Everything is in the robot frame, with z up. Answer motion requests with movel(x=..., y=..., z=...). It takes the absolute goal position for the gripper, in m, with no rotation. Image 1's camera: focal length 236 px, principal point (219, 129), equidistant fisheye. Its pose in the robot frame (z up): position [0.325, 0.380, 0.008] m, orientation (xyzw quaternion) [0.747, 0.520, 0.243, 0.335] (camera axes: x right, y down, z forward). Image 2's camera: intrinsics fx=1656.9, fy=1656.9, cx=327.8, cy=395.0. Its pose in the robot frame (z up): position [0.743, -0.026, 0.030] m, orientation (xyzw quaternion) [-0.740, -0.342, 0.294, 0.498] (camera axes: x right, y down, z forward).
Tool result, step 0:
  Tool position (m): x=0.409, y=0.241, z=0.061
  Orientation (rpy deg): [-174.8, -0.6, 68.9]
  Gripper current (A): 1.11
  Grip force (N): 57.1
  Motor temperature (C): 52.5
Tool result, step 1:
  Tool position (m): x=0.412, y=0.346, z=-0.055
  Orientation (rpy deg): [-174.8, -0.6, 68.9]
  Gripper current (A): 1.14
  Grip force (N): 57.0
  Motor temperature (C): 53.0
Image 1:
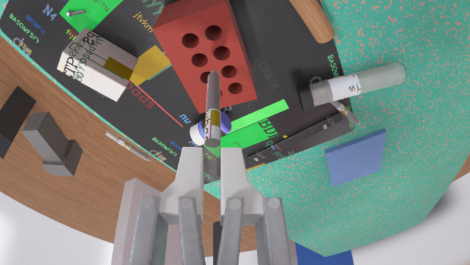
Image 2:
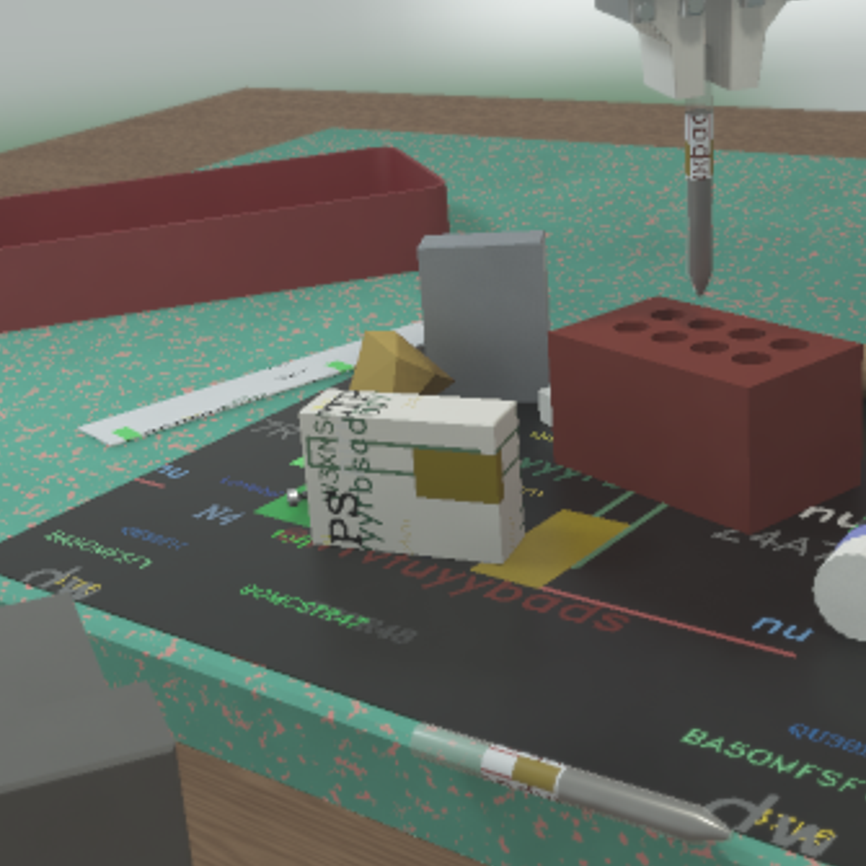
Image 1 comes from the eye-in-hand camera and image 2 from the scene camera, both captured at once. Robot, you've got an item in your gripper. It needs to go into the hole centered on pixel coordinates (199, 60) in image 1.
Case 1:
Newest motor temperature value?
53.0 C

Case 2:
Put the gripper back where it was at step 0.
movel(x=0.409, y=0.241, z=0.061)

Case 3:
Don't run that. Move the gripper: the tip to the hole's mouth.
movel(x=0.408, y=0.337, z=-0.066)
